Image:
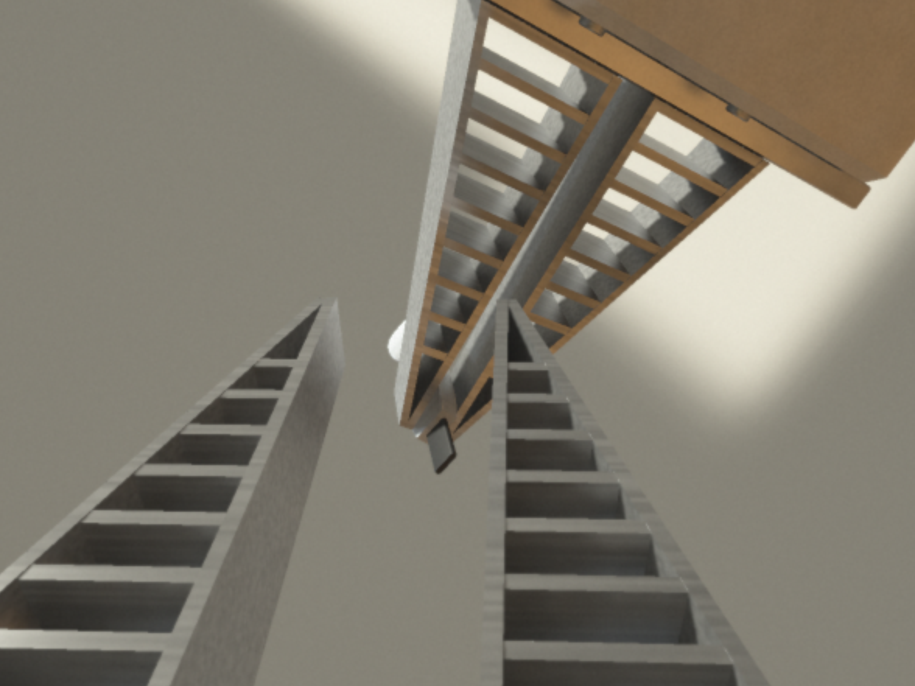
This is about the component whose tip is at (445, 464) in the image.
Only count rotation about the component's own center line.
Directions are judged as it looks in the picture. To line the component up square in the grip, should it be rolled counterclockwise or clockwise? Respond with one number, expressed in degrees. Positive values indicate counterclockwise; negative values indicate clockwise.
12.9
